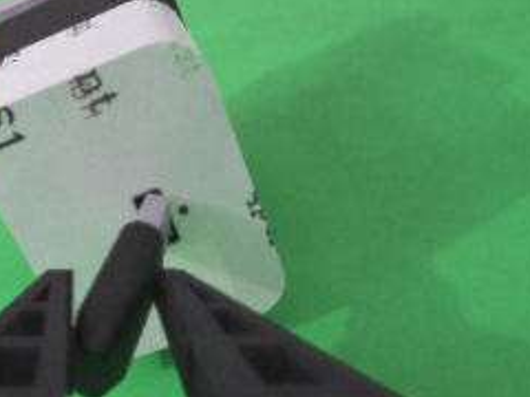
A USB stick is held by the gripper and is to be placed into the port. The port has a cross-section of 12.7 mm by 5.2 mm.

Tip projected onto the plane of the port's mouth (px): (157, 219)
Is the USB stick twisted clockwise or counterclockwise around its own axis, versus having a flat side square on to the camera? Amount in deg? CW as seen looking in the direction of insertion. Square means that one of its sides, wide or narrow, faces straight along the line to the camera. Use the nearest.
17 degrees counterclockwise
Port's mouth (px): (156, 219)
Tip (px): (157, 221)
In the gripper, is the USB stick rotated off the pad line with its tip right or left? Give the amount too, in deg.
20 degrees right
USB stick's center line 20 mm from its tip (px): (129, 283)
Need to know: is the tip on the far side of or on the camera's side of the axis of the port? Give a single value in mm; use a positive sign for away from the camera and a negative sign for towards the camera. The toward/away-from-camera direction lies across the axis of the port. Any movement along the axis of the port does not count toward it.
-0.1
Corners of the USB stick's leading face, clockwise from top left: (147, 192), (171, 196), (167, 250), (144, 245)
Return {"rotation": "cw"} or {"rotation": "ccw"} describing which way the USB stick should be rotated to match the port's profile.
{"rotation": "ccw"}
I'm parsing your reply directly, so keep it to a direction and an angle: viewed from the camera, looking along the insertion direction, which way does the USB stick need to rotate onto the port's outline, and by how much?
counterclockwise 24°
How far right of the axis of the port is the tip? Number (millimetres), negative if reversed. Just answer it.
0.1
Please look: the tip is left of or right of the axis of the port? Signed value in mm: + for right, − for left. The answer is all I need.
0.1
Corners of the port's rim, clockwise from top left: (132, 198), (157, 188), (180, 240), (155, 249)
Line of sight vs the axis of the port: 32 degrees
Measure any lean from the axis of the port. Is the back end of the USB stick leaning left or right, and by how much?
Left, 20°
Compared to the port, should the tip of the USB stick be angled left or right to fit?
Left.
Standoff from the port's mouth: 0.9 mm
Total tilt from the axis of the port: 20 degrees
